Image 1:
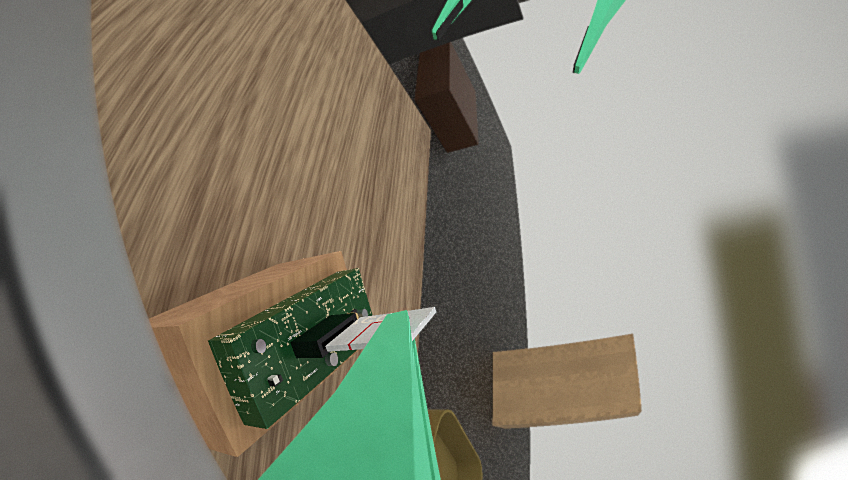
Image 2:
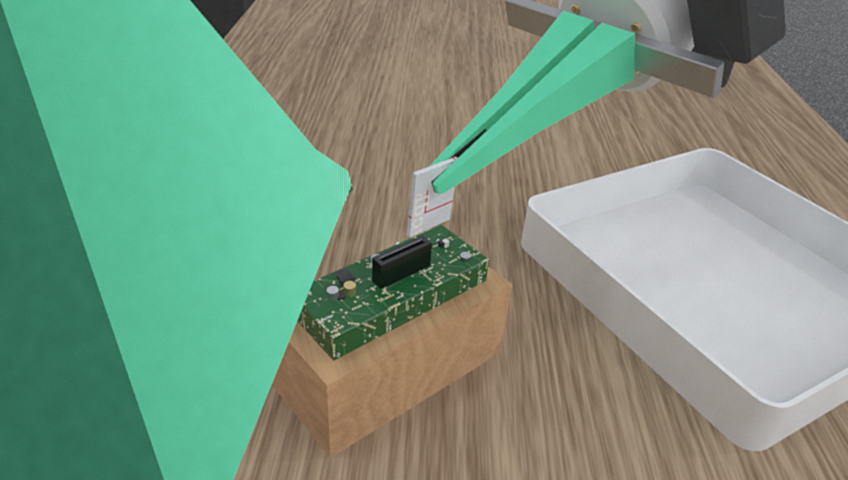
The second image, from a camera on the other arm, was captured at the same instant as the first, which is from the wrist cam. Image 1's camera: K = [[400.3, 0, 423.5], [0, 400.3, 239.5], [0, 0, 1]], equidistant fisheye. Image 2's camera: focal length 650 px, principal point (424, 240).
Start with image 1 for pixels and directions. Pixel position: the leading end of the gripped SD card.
(344, 333)
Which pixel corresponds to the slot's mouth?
(340, 333)
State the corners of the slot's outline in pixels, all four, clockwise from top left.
(322, 343), (354, 319), (355, 324), (324, 349)
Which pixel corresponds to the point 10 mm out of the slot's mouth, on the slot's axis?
(360, 332)
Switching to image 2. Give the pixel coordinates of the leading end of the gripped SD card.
(428, 227)
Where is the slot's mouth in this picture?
(402, 249)
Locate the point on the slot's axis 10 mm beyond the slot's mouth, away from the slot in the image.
(403, 231)
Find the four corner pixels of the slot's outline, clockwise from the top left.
(379, 258), (421, 239), (425, 241), (382, 261)
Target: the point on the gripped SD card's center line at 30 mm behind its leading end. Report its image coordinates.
(435, 169)
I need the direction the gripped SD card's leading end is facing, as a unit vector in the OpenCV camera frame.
[-0.10, 0.79, 0.60]
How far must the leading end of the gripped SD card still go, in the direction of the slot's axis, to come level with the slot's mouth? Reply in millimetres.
10.7 mm
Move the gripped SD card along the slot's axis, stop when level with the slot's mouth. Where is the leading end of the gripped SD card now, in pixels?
(427, 246)
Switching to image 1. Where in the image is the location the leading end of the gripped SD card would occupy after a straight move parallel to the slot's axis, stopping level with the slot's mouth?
(321, 335)
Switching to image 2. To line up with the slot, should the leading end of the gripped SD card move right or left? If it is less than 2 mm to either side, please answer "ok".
Left
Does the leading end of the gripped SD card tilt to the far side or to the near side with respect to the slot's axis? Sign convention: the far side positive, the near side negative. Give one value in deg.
0
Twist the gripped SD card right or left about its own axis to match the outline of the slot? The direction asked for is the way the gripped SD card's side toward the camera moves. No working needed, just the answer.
Left
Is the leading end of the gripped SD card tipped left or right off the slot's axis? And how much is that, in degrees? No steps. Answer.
Left, 2 degrees
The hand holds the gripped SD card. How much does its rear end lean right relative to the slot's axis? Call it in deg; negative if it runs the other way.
2
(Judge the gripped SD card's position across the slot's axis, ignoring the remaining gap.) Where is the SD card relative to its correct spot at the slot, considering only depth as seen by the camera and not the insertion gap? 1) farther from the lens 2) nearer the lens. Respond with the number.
1
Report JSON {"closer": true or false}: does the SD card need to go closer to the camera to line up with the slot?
{"closer": true}
